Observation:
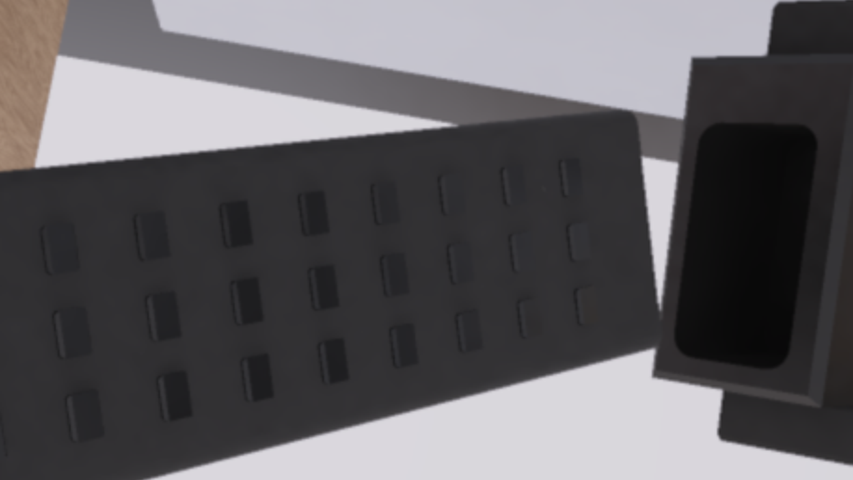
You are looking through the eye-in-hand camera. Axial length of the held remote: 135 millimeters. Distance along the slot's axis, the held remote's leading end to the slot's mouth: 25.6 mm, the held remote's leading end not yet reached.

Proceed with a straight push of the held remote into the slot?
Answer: Not yet. Swing the held remote's rear end 8° up in the image, pivoting on its tip. Turn it 10° clockwise, as seen from its rear end. Shift the held remote 7.6 mm toward the camera. Then guide it straight in.
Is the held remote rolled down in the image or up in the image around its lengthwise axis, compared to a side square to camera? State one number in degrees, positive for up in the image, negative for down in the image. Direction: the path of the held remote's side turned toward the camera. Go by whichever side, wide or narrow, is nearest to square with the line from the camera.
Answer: -3
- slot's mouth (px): (742, 244)
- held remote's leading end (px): (599, 234)
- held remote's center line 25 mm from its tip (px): (488, 254)
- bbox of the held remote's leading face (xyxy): [537, 105, 665, 353]
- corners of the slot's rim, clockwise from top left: (700, 121), (820, 124), (786, 373), (671, 354)
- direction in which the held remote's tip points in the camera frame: [0.80, -0.16, 0.57]
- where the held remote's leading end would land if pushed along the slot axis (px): (697, 239)
